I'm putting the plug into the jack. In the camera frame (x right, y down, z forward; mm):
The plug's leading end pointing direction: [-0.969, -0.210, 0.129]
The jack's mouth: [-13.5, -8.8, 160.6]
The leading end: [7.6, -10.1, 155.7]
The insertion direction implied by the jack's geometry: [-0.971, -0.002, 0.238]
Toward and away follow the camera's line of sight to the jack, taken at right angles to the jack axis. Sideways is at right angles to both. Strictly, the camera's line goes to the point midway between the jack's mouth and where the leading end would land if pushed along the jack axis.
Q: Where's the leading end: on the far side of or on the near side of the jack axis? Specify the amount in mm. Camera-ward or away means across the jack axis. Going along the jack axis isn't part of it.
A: Far side, 0.3 mm
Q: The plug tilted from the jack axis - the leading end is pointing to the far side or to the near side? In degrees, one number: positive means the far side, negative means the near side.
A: -5
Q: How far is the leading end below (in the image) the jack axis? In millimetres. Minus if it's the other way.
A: -1.4
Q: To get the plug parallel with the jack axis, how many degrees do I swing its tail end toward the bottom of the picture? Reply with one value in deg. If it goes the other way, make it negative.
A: -12
